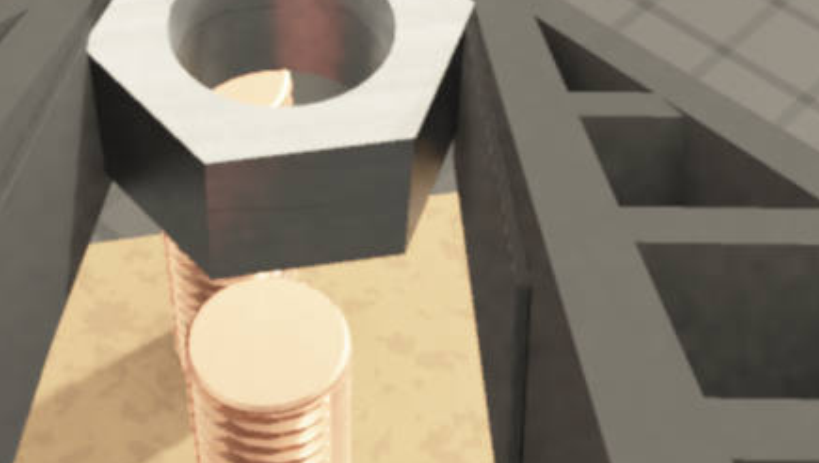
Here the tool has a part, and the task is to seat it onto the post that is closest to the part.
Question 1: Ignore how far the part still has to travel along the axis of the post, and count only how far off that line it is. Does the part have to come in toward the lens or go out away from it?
out
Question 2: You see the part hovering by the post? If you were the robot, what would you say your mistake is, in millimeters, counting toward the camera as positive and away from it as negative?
+0.7 mm
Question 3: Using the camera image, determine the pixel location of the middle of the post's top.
(267, 339)
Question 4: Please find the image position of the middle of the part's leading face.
(282, 146)
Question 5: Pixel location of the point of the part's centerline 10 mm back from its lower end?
(281, 26)
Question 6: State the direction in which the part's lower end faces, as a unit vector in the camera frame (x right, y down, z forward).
[-0.03, 0.69, 0.73]
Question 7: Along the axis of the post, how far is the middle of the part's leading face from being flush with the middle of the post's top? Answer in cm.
2.07 cm
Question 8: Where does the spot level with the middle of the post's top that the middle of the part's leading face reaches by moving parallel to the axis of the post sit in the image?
(289, 346)
